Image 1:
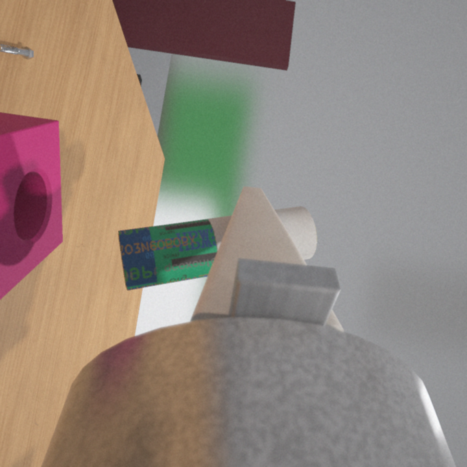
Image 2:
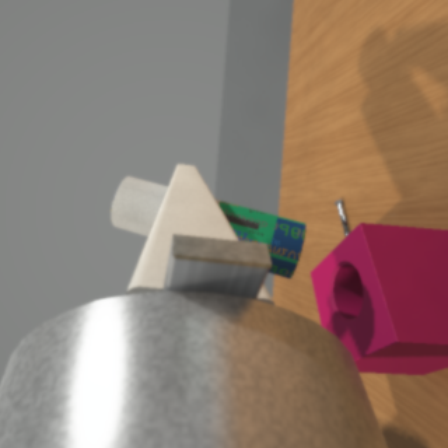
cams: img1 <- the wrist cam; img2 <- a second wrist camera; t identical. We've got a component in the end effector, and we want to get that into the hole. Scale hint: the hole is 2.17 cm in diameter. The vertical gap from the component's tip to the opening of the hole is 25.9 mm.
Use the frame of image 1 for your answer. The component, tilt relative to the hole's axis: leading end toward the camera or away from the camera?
toward
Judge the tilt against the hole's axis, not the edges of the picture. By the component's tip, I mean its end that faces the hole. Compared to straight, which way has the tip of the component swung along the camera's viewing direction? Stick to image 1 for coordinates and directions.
Toward the camera
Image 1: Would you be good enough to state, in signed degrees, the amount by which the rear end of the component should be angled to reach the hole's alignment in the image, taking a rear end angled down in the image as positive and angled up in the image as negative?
+16°
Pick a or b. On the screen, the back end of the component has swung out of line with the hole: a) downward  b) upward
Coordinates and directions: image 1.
b
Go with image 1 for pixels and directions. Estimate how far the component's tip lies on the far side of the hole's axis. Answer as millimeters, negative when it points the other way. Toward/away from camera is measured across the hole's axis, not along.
13.4
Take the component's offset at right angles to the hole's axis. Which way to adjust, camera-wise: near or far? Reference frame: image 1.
Near.
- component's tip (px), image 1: (121, 260)
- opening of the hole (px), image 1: (34, 206)
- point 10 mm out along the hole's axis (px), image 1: (66, 210)
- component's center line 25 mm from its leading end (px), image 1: (192, 249)
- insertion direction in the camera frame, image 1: [-0.99, -0.13, -0.03]
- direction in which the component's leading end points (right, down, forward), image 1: [-0.95, 0.14, -0.27]
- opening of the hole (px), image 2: (345, 291)
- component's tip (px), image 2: (298, 251)
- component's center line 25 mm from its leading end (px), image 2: (230, 232)
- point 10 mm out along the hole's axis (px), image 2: (321, 289)
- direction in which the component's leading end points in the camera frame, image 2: [0.94, 0.26, -0.23]
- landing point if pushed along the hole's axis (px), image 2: (365, 256)
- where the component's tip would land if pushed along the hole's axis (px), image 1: (46, 250)
